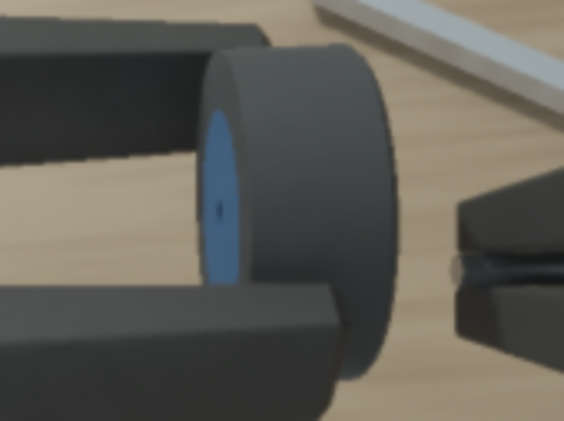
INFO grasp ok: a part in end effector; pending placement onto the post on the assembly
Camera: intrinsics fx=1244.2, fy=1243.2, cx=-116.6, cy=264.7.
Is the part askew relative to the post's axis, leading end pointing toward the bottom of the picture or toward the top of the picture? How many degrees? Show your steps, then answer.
Leading end at [350, 212]
10 mm back along its center line: [254, 216]
If it were straight, that would be at [254, 214]
The difference has a component of 2.3 px toward the bottom of the picture
At about 9.32 px/mm, that's 2.3 / 9.32 = 0.2 mm
Its tail end leans asin(0.2 / 10) = 1° that way, so its leading end points toward the top of the picture
=> Up, 1°

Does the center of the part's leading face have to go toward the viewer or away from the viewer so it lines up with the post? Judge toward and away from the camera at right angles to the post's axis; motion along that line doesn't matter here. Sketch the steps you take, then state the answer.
Leading end at [350, 212], post at [456, 270]
Gap along the axis ≈ 9.6 mm
Pushed straight on, it lands at [443, 211]
Its miss has a component of 12.1 px away from the viewer
Scale that way ≈ 3.55 px/mm
Offset = 12.1 / 3.55 = 3.4 mm
=> Toward

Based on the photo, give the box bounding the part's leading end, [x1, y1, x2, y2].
[311, 43, 402, 380]

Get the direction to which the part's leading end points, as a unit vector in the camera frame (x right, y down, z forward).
[0.99, -0.04, -0.11]
